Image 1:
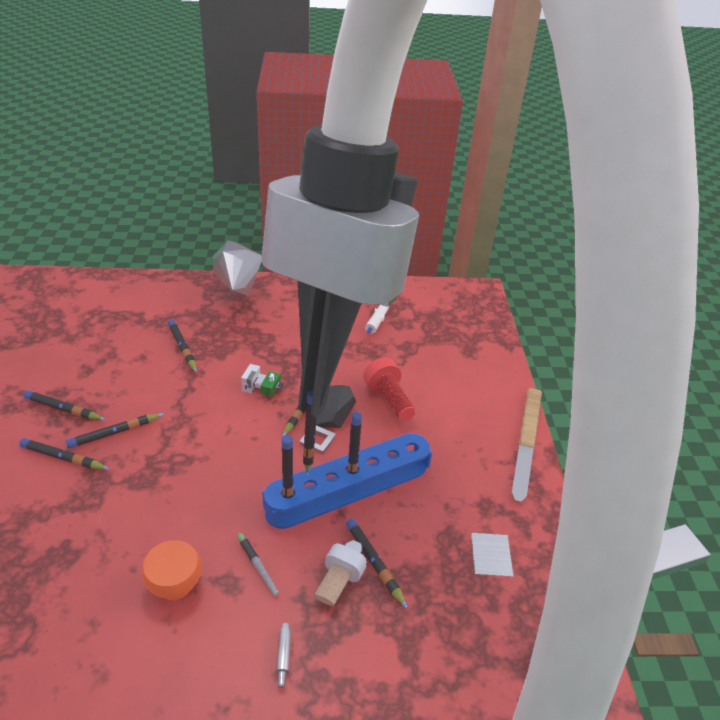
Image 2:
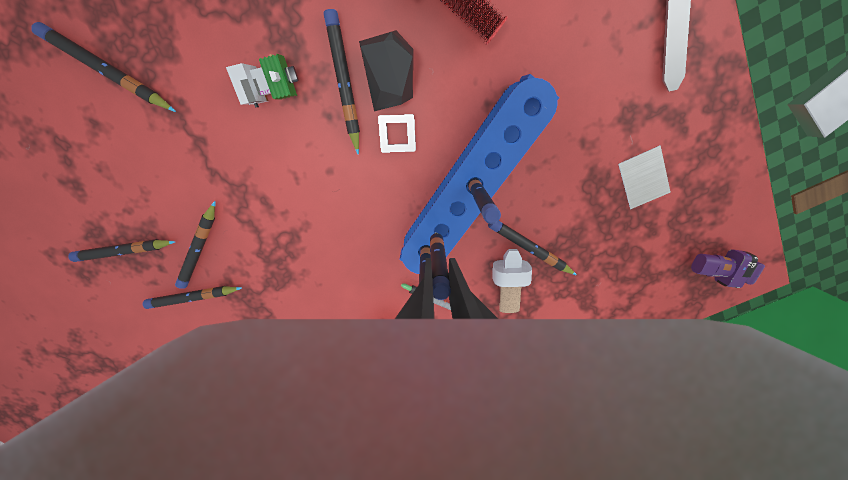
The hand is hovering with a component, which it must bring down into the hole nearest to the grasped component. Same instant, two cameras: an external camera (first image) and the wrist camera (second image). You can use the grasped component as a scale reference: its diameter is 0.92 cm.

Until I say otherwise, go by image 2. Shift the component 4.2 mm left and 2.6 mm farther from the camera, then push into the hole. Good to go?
No. That move goes the wrong way. Tilt the component's back end 4.0 degrees farther from the camera, pivoting on its leading end. Shift the component 4.2 mm right and 2.6 mm farther from the camera. Then guide it straight in.
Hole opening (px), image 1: (310, 484)
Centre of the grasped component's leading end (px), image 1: (307, 474)
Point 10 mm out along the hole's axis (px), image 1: (310, 477)
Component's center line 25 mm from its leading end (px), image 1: (308, 454)
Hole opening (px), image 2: (441, 231)
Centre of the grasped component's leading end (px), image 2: (436, 232)
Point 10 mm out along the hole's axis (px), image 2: (442, 236)
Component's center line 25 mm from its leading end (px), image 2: (436, 243)
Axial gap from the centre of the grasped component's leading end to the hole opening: 8.5 mm
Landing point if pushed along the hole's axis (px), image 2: (435, 228)
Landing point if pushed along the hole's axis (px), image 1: (307, 480)
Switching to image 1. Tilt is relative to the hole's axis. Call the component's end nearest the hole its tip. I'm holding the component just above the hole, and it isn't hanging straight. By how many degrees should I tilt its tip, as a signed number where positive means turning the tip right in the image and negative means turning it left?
2.1°
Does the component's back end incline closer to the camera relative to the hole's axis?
No
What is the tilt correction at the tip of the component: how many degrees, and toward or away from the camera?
3.4° away from the camera
